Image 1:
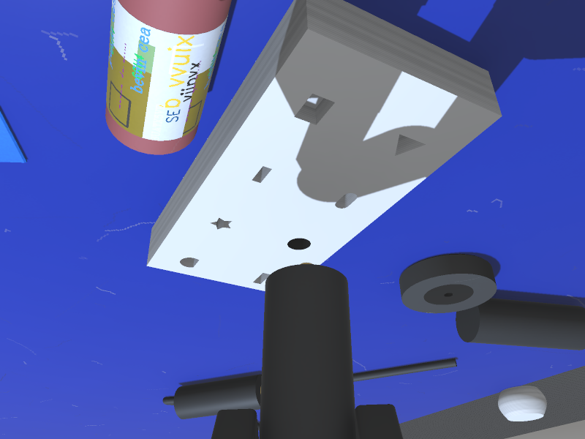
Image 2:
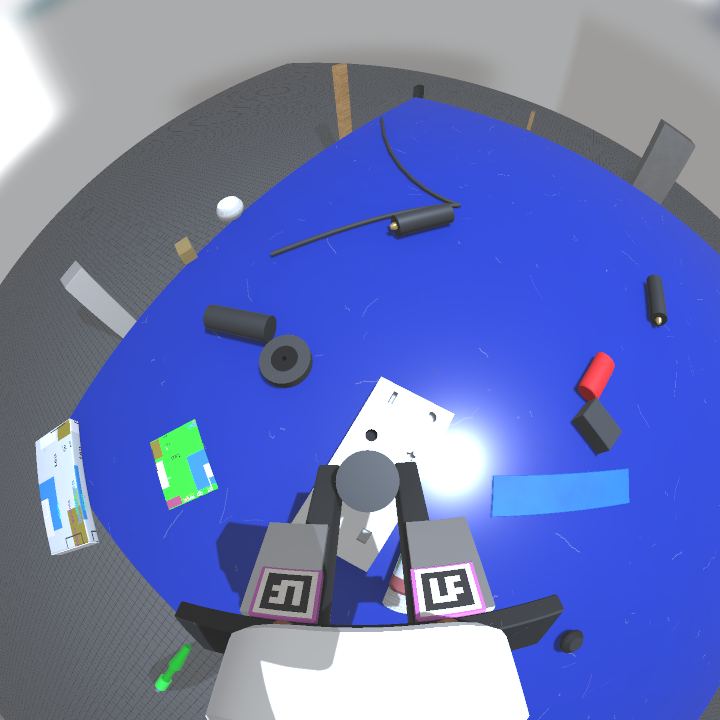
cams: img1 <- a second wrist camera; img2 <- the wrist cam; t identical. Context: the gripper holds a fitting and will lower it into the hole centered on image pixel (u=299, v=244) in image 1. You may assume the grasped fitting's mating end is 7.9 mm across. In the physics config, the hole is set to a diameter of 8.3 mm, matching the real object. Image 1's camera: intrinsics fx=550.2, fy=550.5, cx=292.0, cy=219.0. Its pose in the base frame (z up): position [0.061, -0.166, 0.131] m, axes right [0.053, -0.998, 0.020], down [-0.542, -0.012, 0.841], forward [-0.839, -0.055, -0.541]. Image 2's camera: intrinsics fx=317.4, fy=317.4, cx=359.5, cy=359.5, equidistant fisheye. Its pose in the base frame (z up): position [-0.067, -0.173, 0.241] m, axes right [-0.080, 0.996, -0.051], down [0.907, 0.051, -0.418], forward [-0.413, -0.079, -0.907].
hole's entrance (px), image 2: (371, 435)
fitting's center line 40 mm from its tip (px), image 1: (307, 413)
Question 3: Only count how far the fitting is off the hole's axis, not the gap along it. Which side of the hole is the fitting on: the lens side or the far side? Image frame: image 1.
the lens side
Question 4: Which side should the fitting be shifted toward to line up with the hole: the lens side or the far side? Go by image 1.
the far side
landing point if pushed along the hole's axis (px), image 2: (368, 484)
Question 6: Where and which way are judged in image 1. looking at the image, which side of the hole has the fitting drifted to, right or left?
right
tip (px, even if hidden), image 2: (367, 482)
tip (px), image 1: (306, 266)
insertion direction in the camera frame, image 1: [-0.02, -0.84, 0.54]
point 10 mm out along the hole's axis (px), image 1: (299, 269)
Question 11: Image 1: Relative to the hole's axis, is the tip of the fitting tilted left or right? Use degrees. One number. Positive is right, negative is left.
1
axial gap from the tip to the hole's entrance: 26 mm
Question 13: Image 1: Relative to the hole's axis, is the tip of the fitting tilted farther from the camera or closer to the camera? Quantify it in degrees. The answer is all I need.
farther, 2°
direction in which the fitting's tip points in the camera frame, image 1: [0.01, -0.82, 0.57]
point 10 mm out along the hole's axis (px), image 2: (371, 432)
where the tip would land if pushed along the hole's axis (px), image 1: (303, 189)
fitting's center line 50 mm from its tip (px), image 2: (367, 481)
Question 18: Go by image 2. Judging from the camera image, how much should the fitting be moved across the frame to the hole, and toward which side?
2 mm toward the right
